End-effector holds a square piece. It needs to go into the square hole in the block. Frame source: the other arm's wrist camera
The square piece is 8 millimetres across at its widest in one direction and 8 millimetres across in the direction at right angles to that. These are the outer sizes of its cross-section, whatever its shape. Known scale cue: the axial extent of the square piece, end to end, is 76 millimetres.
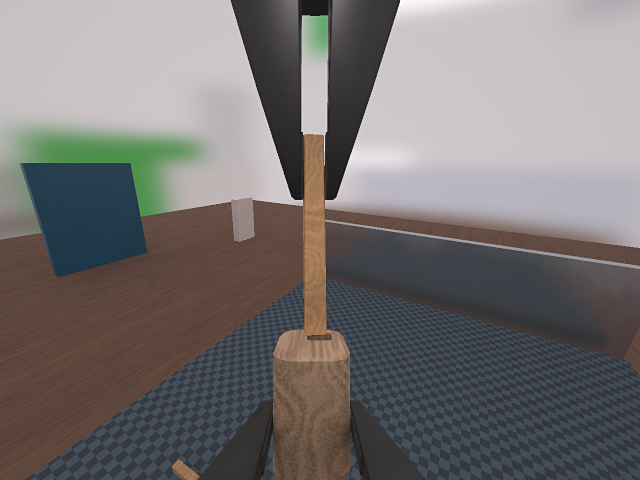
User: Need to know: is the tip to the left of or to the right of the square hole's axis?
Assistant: left
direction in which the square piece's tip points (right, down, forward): [0.01, 1.00, -0.05]
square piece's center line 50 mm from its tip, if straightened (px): x=314, y=203
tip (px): x=315, y=332
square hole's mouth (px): x=319, y=336
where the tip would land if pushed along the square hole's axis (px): x=315, y=336
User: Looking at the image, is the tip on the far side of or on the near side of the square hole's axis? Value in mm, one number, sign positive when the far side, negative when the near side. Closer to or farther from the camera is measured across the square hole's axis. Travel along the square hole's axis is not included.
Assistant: 0.4
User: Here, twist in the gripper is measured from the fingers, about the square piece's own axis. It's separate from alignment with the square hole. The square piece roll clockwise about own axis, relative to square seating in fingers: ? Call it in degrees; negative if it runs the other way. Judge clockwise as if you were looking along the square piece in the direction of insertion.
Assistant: -6
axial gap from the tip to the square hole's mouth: 1.2 mm
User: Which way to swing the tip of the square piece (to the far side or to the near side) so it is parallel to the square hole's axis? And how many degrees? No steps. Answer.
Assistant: near side, 1°
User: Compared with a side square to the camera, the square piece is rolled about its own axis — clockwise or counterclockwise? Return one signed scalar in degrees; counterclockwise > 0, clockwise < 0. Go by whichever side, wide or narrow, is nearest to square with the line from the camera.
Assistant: 6
